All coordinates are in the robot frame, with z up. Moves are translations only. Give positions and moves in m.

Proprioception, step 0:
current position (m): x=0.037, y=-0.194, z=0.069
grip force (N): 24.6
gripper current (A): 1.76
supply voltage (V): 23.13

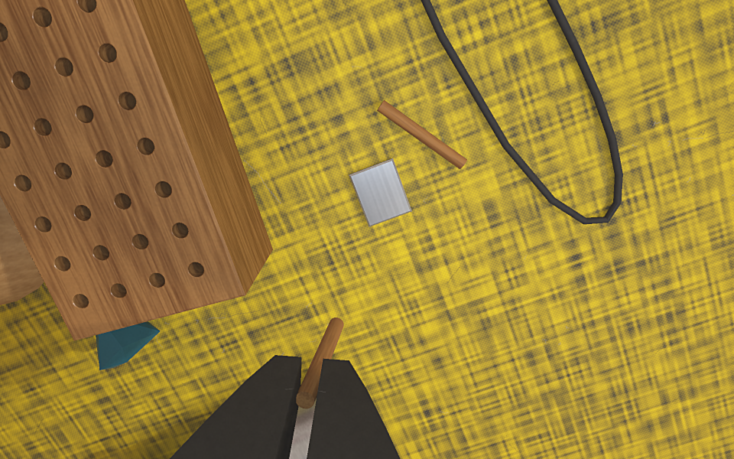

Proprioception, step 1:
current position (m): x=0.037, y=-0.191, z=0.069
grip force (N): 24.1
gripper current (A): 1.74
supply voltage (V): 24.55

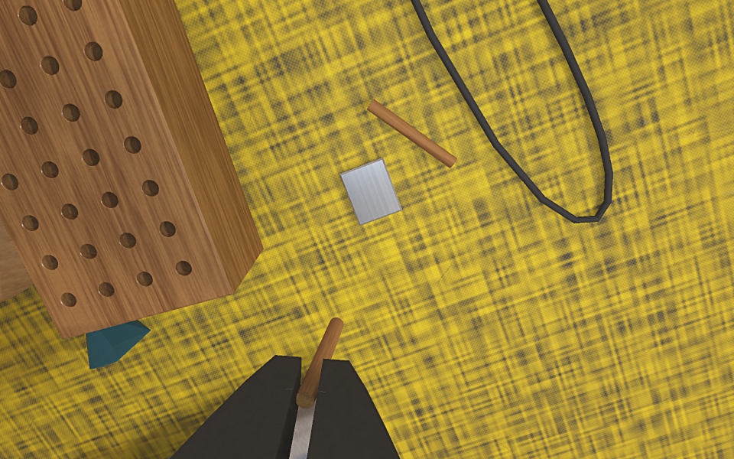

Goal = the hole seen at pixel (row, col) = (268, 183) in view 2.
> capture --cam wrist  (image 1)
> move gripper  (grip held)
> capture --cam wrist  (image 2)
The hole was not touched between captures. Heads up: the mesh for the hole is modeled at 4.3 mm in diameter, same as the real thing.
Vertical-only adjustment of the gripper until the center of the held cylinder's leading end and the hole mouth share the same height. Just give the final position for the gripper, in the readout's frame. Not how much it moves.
x=0.037, y=-0.191, z=0.067
